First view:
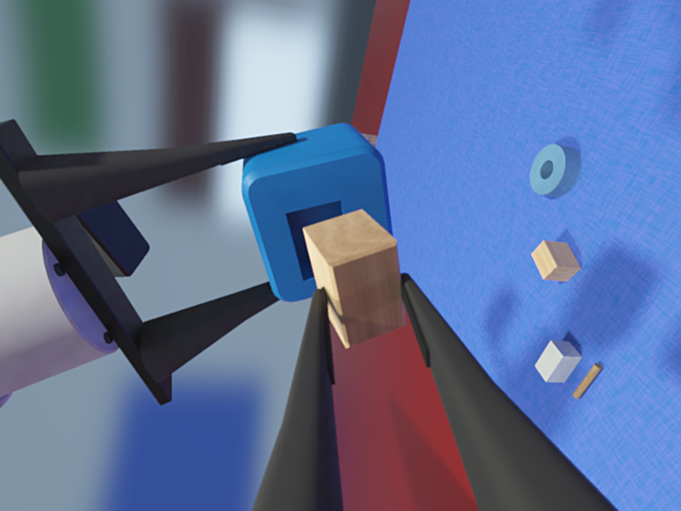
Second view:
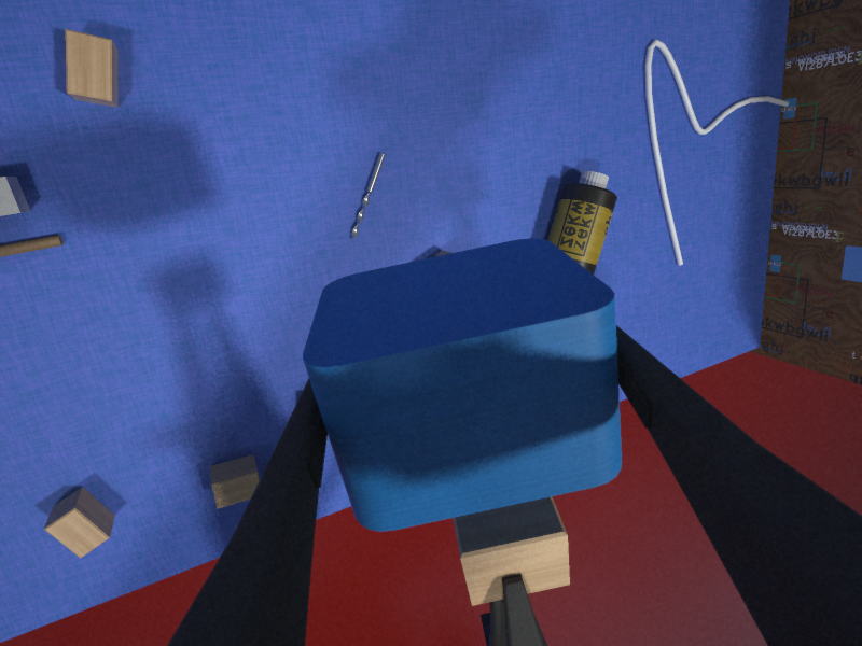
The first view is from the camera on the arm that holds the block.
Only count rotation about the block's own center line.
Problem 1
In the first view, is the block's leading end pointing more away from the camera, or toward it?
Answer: away
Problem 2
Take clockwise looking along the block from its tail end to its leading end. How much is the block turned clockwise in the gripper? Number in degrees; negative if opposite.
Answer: 0
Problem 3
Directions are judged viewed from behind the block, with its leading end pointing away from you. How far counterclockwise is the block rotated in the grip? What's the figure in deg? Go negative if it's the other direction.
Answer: 0
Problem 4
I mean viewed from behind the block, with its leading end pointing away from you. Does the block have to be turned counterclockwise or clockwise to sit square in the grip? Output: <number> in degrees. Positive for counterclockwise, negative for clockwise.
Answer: 0
